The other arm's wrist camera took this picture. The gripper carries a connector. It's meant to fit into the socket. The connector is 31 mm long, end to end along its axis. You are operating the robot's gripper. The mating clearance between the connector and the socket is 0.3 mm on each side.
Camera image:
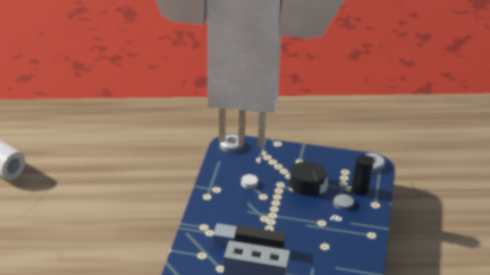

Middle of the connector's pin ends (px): (241, 143)
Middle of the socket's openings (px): (257, 253)
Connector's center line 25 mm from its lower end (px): (245, 13)
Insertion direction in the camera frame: [0.03, 0.73, 0.68]
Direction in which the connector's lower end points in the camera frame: [0.07, 0.74, 0.67]
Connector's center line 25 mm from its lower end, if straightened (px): (251, 14)
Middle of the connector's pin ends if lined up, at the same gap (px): (267, 157)
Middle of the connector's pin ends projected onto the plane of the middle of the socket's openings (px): (233, 239)

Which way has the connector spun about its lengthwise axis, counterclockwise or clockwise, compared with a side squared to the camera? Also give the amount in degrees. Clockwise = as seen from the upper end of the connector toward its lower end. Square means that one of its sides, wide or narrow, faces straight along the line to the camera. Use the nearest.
Clockwise, 8.8 degrees

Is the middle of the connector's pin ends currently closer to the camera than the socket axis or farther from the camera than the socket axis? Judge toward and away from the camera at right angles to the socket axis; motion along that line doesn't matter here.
Farther

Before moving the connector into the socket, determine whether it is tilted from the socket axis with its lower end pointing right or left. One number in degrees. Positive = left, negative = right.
-2.4
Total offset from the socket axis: 6.0 mm
